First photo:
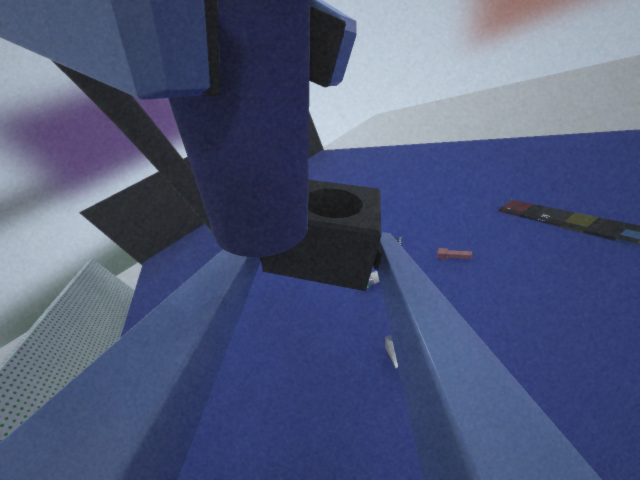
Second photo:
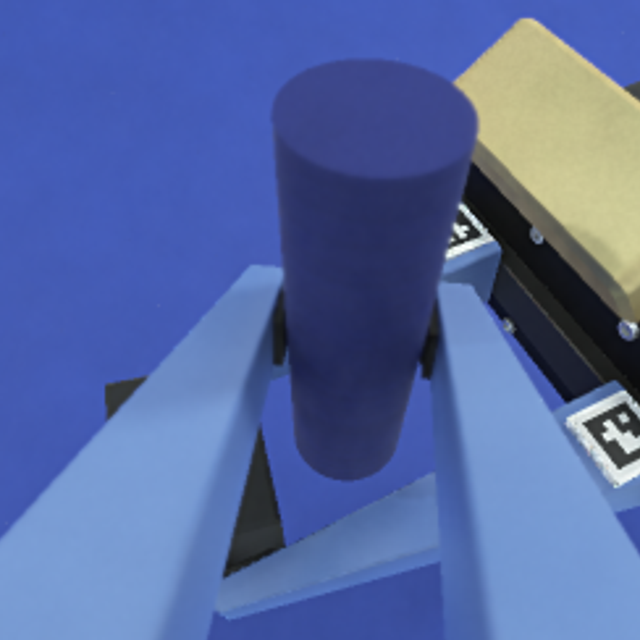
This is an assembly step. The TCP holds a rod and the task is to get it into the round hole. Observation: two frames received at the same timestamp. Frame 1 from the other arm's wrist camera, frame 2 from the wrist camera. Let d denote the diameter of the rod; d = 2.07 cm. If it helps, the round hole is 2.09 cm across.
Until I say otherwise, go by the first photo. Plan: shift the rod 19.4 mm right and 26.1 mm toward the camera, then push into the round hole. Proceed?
No. That move goes the wrong way. Shift the rod 19.4 mm right and 26.1 mm away from the camera. Then slide it straight in.
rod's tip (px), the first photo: [262, 226]
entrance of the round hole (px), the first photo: [333, 201]
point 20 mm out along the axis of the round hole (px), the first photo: [338, 141]
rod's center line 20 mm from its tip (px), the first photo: [248, 130]
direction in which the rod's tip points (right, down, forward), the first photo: [-0.04, 0.78, 0.63]
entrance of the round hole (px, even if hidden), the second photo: [190, 430]
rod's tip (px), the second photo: [346, 430]
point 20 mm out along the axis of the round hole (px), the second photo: [171, 380]
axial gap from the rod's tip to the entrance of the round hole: 7.9 mm
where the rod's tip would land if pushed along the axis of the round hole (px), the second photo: [345, 447]
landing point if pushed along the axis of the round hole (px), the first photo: [266, 251]

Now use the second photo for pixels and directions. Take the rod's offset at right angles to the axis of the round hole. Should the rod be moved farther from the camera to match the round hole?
Yes

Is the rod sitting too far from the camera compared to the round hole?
No
